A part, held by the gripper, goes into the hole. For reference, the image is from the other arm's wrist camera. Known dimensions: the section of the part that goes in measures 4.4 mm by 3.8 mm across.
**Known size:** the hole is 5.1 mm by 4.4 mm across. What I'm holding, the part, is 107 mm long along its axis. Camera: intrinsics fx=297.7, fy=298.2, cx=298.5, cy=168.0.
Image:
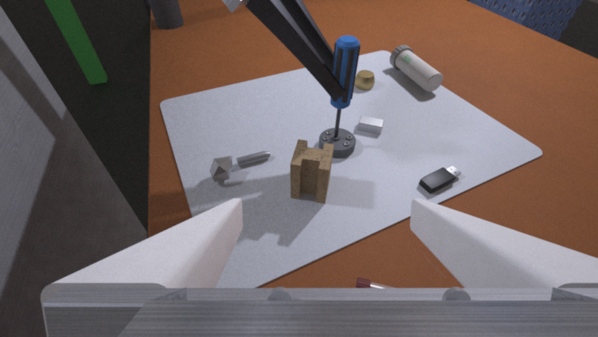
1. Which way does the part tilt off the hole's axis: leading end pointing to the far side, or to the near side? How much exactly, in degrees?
0°
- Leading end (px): (336,134)
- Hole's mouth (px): (335,136)
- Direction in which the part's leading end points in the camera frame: [-0.01, 0.70, 0.72]
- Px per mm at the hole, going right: 0.9
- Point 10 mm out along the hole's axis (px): (336,129)
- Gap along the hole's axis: 2.4 mm
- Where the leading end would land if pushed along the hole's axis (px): (335,136)
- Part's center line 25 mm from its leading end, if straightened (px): (338,116)
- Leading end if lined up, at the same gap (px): (335,134)
